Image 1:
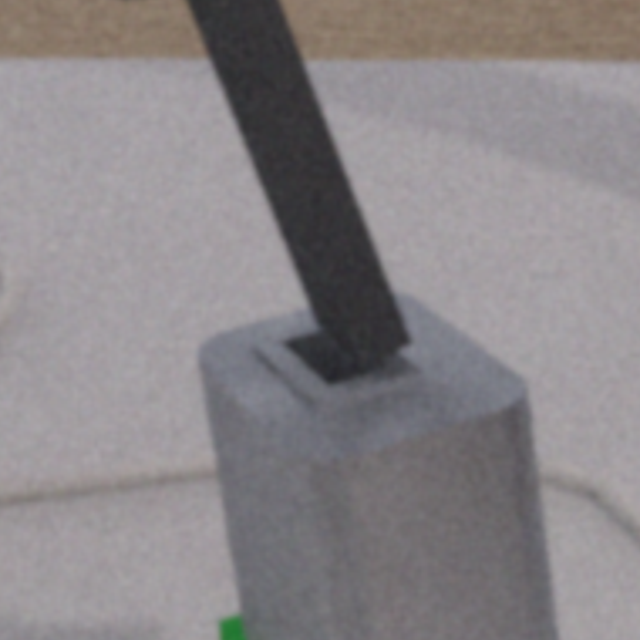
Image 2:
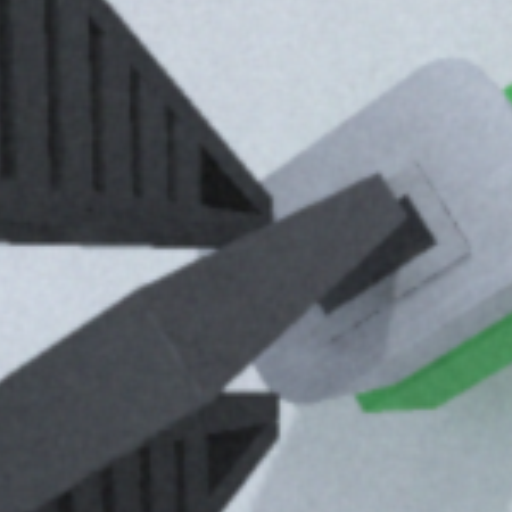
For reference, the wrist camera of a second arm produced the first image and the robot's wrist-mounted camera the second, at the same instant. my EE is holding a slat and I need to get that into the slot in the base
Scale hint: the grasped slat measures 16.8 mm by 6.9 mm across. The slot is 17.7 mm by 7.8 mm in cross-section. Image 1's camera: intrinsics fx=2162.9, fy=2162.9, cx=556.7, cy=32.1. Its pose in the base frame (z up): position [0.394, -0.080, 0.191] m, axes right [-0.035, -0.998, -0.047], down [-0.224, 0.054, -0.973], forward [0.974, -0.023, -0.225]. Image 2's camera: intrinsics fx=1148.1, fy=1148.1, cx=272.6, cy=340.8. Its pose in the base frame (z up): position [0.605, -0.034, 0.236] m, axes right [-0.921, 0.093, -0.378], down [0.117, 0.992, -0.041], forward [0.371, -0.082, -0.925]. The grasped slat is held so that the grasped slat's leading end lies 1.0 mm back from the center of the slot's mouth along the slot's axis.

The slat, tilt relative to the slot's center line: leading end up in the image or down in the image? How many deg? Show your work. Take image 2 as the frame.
Leading end at [339, 228]
50 mm back along its center line: [247, 291]
If it were straight, that would be at [179, 189]
The difference has a component of 85.1 px down in the image
At about 11.19 px/mm, that's 85.1 / 11.19 = 7.6 mm
Its rear end leans asin(7.6 / 50) = 9° that way, so its leading end points up in the image
=> Up, 9 degrees

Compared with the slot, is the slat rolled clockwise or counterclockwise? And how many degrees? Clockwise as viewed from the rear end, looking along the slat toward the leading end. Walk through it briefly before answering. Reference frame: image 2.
Across its leading end, its midline runs from [325, 206] to [353, 250]
Matched to the slot, that would run from [325, 206] to [354, 250]
So it's rolled about 1° clockwise
=> Clockwise, 1 degree

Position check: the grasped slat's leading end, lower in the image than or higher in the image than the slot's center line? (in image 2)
Higher

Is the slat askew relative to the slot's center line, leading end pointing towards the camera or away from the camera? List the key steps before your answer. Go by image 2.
Leading end at [339, 228]
50 mm back along its center line: [247, 291]
If it were straight, that would be at [179, 189]
The difference has a component of 81.7 px towards the camera
At about 10.28 px/mm, that's 81.7 / 10.28 = 7.9 mm
Its rear end leans asin(7.9 / 50) = 9° that way, so its leading end points away from the camera
=> Away

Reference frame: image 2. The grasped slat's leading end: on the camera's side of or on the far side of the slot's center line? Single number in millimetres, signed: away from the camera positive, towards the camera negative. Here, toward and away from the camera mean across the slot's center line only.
4.0

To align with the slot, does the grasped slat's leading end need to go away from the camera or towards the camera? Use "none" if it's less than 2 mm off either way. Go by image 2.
Towards

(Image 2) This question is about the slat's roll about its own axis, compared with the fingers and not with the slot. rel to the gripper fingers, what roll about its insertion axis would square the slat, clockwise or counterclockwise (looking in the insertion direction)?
clockwise

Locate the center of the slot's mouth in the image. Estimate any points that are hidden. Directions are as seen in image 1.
[333, 354]

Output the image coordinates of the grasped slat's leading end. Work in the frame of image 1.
[364, 335]

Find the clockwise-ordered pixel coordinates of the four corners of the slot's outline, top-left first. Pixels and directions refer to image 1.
[279, 341], [336, 325], [388, 368], [329, 386]

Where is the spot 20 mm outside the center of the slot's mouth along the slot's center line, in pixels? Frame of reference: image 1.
[310, 203]

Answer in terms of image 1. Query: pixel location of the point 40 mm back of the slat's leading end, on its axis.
[252, 53]

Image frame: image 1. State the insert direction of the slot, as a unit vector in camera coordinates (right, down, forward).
[0.11, 0.96, 0.26]

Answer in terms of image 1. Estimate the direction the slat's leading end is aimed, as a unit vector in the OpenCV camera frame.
[0.30, 0.89, 0.35]

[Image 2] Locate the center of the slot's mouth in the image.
[365, 255]

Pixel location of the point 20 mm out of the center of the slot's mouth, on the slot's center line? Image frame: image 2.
[319, 247]

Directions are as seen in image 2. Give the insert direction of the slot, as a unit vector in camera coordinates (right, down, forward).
[0.34, -0.02, 0.94]

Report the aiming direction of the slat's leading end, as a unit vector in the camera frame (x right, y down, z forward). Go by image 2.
[0.22, -0.21, 0.95]

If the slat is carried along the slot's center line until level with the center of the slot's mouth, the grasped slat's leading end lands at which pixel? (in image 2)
[341, 229]

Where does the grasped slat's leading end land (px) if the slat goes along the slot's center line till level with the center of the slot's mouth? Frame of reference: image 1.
[365, 342]
